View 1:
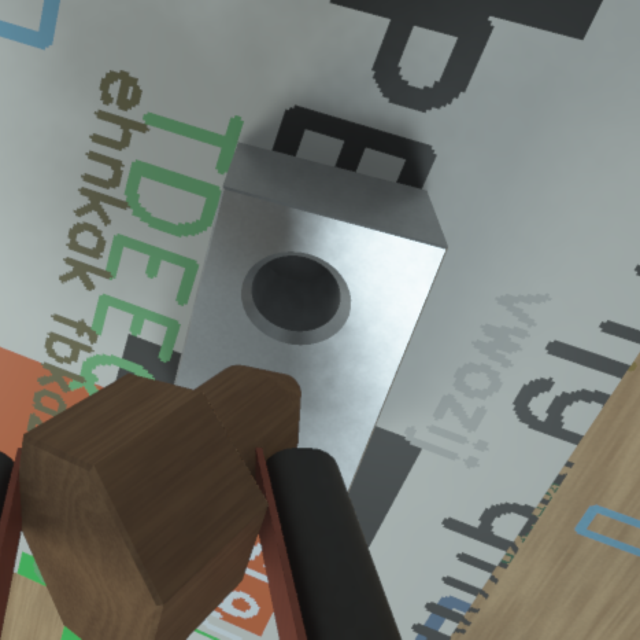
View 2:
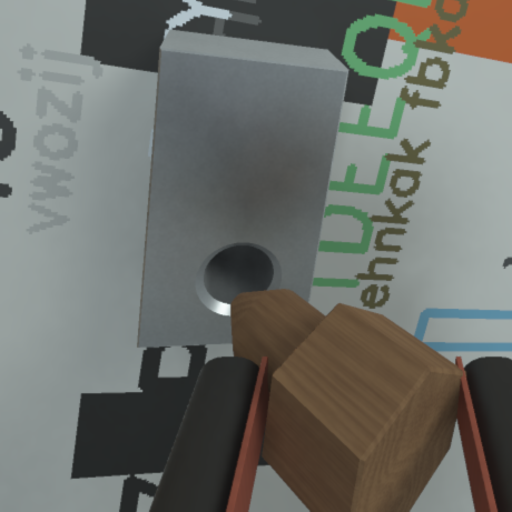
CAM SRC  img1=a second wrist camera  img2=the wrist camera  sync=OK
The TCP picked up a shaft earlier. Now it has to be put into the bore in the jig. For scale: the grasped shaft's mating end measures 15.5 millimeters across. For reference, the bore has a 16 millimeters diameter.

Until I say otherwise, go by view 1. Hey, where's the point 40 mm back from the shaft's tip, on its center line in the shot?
x=100, y=535

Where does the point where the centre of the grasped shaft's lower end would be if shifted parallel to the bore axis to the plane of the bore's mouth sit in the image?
x=293, y=327

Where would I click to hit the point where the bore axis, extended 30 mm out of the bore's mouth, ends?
x=287, y=418

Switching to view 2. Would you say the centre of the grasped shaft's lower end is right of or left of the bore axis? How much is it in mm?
Left, 0.2 mm

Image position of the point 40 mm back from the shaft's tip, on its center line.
x=393, y=436

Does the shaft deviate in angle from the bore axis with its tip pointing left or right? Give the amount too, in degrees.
Left, 31°

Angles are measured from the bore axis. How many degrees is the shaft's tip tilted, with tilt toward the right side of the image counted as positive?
-31°

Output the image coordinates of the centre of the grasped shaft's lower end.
x=239, y=303

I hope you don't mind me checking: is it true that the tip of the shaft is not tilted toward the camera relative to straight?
No

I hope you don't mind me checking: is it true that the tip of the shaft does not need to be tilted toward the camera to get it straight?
Yes

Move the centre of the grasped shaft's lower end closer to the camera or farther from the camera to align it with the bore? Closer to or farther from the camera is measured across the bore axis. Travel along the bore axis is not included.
Farther

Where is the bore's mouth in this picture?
x=239, y=279

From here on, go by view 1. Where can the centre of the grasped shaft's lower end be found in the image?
x=289, y=387

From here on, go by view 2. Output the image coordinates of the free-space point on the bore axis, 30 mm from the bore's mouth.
x=246, y=380

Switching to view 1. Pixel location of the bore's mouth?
x=294, y=299

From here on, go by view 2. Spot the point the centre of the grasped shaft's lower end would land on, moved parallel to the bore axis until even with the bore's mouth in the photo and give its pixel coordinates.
x=236, y=257

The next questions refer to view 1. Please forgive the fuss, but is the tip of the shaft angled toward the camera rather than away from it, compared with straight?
No

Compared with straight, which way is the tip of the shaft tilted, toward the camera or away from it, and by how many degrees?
Away from the camera, 4°

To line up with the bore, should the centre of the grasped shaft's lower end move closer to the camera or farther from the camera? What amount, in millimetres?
Closer, 6.0 mm

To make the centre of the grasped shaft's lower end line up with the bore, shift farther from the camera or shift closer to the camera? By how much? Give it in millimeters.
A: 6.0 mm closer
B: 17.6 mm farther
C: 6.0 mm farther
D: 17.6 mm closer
A
